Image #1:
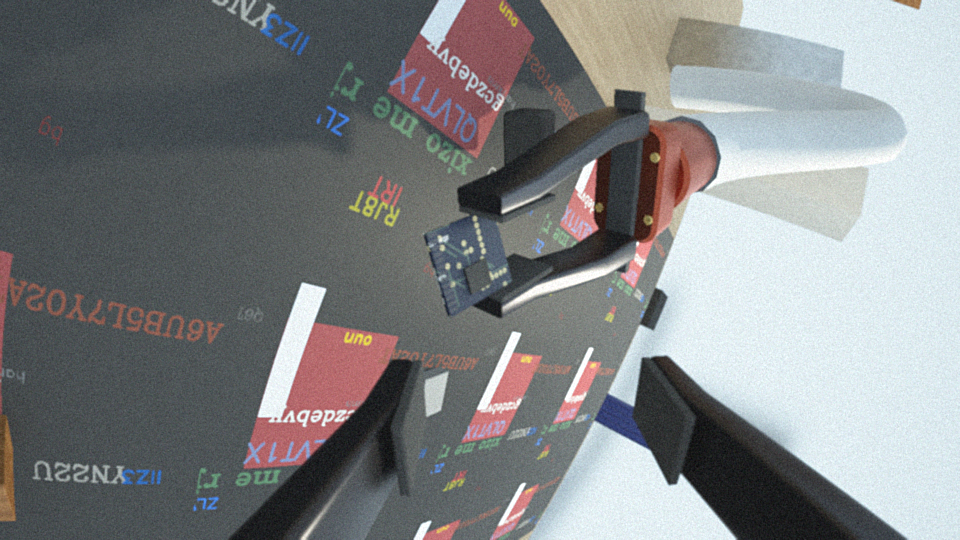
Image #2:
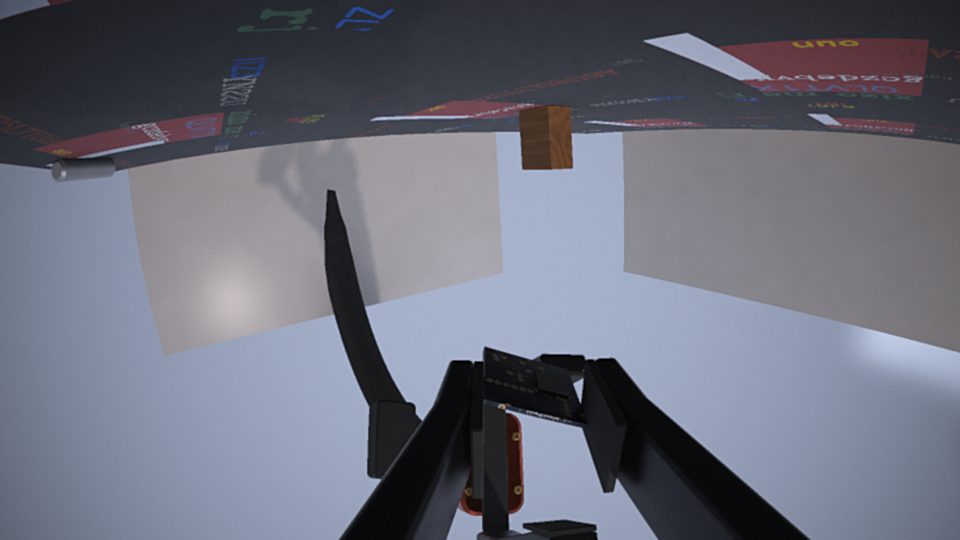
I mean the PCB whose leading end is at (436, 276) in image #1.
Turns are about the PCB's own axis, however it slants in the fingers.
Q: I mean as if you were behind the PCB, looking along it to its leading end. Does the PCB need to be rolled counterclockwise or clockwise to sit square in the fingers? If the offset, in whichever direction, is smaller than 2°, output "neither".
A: Counterclockwise
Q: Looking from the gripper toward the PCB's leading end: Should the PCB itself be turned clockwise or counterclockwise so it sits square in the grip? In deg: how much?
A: Counterclockwise, 18°
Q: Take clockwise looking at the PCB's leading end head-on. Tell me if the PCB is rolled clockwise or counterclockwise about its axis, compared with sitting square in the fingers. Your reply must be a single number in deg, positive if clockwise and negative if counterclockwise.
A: -18
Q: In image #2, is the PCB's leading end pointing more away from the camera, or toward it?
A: Away
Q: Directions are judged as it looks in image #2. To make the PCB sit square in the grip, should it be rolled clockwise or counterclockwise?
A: Counterclockwise
